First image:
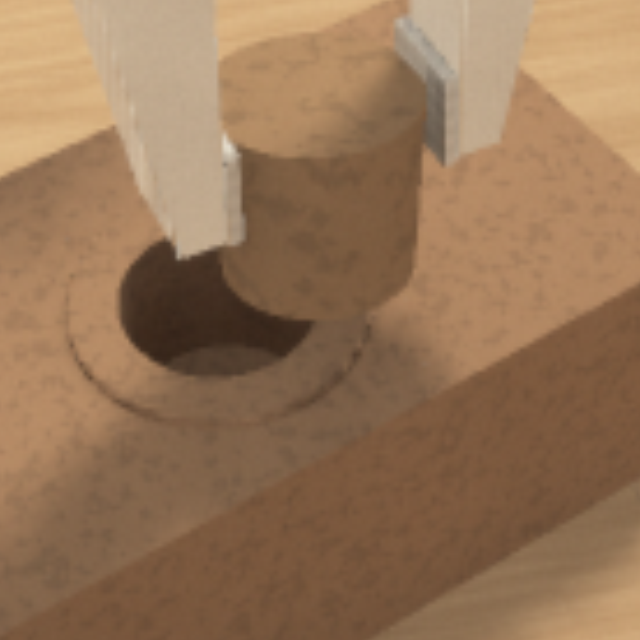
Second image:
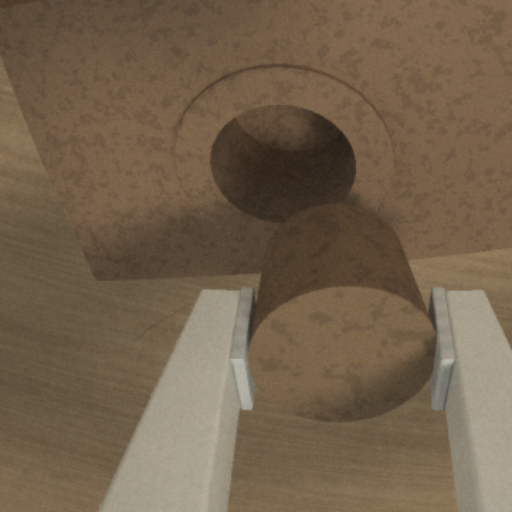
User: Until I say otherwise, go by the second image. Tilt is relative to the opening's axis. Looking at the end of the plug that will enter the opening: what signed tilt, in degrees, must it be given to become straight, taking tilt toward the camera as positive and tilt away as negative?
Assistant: 9°
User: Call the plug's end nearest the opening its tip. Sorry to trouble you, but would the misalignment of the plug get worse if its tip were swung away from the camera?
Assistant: Yes
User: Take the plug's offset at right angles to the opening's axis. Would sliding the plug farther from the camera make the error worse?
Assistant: Yes
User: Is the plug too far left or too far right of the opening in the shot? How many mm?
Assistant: Right, 10 mm
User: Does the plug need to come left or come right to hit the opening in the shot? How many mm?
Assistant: Left, 10 mm
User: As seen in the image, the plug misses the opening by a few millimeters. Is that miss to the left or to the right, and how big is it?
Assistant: To the right, 10 mm
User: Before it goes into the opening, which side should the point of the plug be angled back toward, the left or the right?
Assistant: It should be angled back toward the right.
